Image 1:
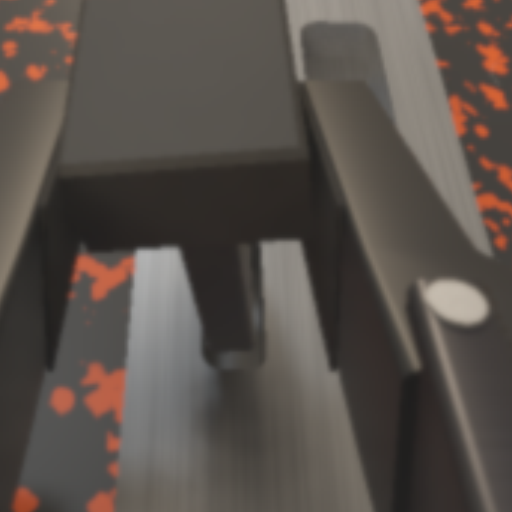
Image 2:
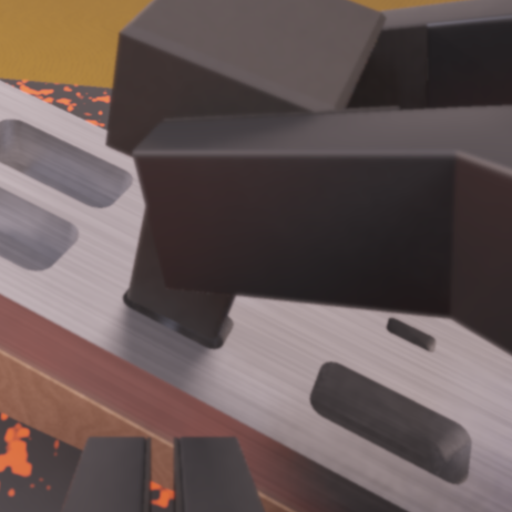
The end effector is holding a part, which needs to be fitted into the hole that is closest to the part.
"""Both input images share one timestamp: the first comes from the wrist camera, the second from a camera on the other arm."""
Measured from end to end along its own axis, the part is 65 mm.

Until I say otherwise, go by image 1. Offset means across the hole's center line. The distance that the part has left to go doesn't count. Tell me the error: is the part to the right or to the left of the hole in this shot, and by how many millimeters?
To the left, 1 millimeter
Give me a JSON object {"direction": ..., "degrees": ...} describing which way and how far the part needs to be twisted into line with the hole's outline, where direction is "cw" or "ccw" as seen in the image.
{"direction": "cw", "degrees": 2}
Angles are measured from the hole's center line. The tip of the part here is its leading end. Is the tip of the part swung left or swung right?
It's swung right.
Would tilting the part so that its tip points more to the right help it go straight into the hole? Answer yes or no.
no
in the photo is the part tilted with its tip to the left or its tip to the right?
right
